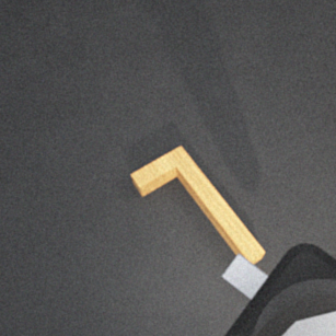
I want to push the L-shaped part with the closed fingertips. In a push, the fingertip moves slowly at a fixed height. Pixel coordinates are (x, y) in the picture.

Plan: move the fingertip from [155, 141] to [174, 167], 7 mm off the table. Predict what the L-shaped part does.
It slides along with almost no turn.
